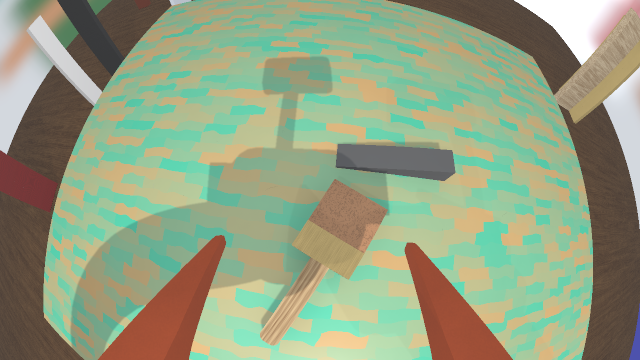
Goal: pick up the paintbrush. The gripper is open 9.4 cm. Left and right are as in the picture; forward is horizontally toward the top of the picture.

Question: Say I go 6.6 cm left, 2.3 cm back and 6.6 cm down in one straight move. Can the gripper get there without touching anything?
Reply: Yes.
